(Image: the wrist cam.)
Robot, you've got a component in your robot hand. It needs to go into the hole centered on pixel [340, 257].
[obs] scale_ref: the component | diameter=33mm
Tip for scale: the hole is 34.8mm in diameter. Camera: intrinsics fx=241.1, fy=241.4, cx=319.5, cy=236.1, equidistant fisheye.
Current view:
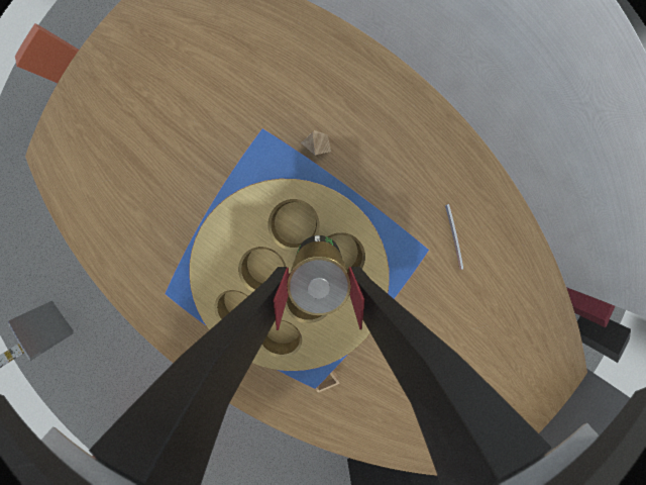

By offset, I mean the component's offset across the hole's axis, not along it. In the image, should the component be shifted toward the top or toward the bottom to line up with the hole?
Toward the bottom

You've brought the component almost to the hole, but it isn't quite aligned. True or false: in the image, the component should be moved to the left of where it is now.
False

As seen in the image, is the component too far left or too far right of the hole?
Too far left

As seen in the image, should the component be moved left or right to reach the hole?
Right

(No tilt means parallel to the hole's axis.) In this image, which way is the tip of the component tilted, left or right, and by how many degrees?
Right, 2 degrees

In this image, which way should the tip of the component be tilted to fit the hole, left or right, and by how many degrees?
Left, 2 degrees

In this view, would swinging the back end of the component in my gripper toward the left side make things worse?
Yes

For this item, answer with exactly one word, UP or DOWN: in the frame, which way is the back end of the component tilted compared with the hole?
DOWN

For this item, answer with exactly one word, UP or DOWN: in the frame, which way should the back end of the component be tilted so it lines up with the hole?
UP

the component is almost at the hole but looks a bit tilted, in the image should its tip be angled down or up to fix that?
its tip should be angled down.
